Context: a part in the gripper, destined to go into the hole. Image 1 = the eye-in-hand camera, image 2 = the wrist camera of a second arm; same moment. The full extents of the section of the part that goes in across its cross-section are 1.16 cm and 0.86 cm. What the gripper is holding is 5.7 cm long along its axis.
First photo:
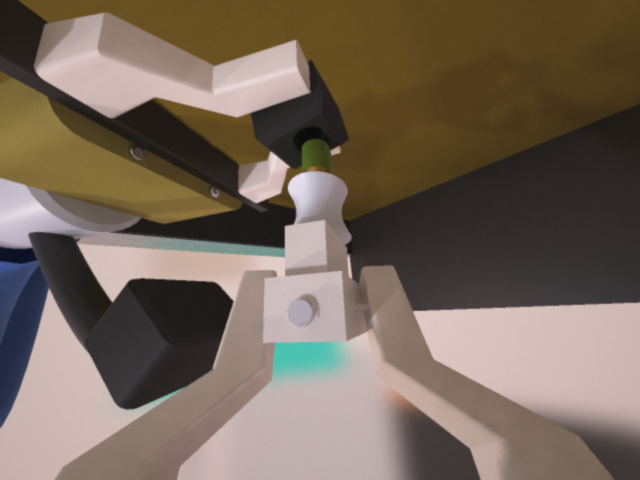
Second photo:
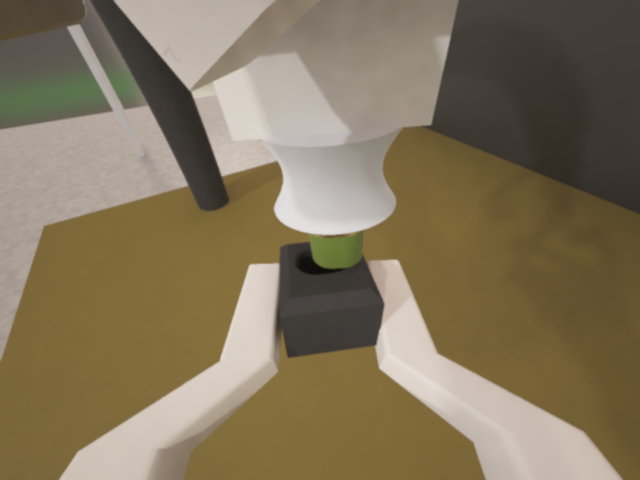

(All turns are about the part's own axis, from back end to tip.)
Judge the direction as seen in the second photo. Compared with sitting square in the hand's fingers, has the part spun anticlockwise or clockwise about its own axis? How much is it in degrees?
18° anticlockwise
